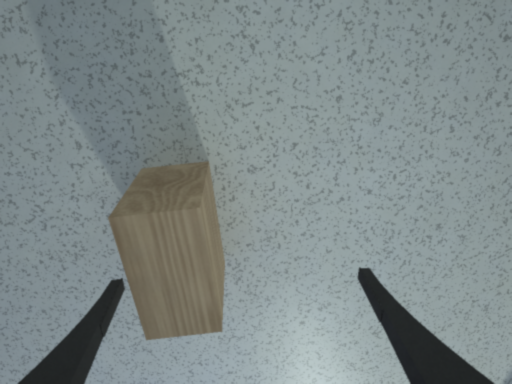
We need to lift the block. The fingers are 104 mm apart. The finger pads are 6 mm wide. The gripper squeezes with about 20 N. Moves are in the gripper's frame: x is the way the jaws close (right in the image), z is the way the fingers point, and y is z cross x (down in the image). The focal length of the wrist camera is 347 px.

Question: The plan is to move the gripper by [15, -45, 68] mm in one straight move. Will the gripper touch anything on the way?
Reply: Yes.

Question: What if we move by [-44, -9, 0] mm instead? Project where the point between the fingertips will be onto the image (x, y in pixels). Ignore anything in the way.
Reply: [138, 266]

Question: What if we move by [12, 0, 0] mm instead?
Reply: [270, 276]

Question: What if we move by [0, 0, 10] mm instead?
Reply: [241, 263]

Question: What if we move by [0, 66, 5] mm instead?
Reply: [246, 369]

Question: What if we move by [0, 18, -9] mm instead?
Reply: [244, 323]

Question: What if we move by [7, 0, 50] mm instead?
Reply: [252, 221]
